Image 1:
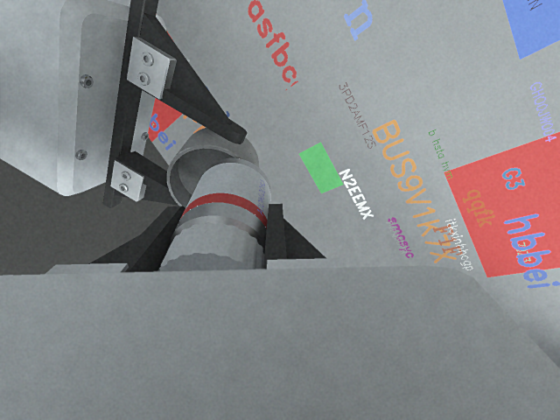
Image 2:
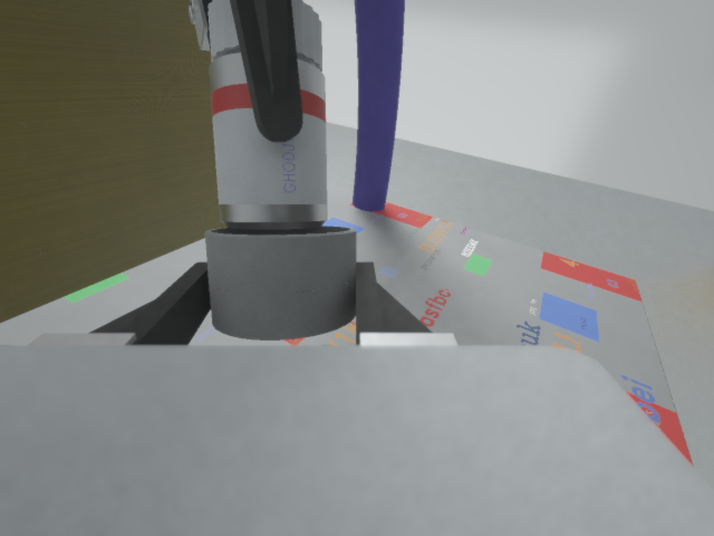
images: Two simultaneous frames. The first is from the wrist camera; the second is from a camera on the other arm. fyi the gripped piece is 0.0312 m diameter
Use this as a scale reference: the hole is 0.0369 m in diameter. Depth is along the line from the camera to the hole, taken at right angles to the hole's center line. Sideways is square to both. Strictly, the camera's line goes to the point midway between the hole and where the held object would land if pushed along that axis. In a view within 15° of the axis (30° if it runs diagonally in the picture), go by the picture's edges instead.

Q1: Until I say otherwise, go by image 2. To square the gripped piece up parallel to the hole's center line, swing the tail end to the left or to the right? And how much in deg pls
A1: 0°
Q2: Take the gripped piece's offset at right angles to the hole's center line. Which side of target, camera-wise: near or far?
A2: Far.
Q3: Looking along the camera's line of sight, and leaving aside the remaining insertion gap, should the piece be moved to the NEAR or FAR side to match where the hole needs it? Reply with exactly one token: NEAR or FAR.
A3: NEAR
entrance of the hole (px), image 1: x=212, y=187
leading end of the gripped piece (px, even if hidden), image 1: x=236, y=188
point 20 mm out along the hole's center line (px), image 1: x=201, y=213
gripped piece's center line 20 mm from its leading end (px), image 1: x=229, y=214
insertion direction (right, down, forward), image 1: [-0.01, -0.58, 0.81]
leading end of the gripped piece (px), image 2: x=276, y=226
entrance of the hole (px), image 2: x=283, y=229
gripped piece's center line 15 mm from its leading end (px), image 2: x=273, y=175
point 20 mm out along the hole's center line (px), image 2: x=280, y=152
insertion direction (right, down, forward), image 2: [0.00, 0.98, 0.18]
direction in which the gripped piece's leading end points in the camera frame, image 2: [0.00, 0.98, 0.18]
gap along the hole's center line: 0 mm
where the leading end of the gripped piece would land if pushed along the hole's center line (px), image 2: x=276, y=227
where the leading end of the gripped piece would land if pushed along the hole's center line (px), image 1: x=236, y=188
